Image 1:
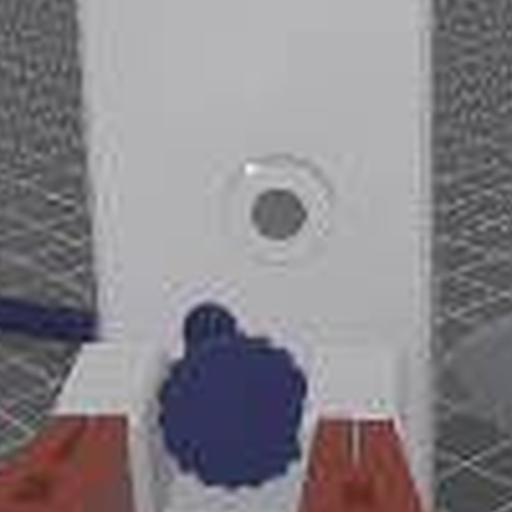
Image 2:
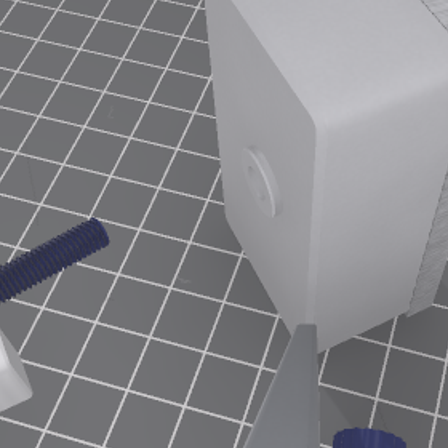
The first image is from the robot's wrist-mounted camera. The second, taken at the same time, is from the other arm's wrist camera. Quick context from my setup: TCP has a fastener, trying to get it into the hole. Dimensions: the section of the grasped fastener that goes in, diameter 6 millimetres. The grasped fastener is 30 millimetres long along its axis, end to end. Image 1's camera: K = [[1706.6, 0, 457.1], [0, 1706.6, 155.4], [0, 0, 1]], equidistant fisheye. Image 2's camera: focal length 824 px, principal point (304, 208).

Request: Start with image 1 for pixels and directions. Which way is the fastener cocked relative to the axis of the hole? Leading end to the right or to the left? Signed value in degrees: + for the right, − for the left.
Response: -10

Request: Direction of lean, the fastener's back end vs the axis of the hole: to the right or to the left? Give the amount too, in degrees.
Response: 10 deg right

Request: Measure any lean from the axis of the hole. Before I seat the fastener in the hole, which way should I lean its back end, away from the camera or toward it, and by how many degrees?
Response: Away from the camera, by 11 degrees.

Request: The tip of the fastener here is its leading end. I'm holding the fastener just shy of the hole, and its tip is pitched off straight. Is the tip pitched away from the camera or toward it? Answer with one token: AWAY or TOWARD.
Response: AWAY

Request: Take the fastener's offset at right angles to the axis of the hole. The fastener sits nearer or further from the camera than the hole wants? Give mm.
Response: Further, 4.1 mm.

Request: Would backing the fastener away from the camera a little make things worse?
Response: Yes
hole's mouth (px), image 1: (278, 214)
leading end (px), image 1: (209, 328)
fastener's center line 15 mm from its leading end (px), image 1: (222, 370)
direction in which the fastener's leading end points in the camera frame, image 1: [-0.23, -0.18, 0.96]
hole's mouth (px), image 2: (256, 183)
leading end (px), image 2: (100, 231)
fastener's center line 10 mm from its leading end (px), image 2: (50, 258)
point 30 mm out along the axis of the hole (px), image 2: (98, 247)
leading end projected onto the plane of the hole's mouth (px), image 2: (245, 173)
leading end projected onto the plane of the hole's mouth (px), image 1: (240, 235)
